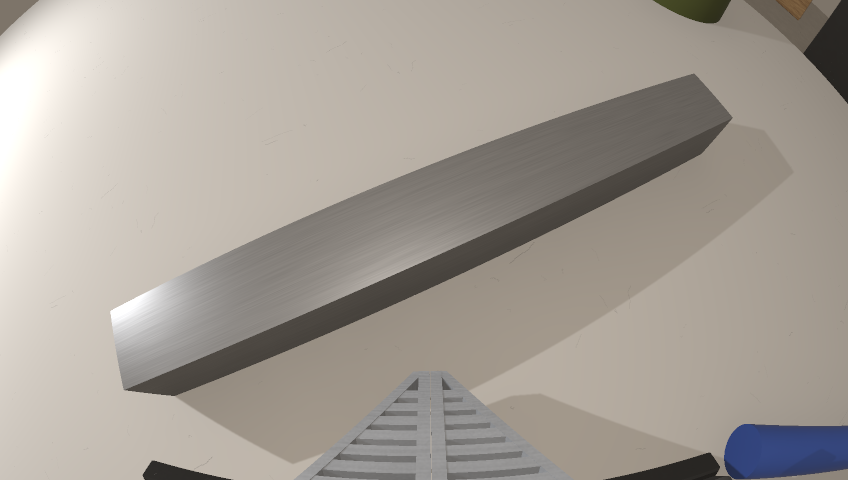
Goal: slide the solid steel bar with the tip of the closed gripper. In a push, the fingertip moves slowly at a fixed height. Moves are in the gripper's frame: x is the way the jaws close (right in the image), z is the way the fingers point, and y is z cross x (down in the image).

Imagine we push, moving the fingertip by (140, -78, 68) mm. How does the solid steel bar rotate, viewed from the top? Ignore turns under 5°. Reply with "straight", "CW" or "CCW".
straight
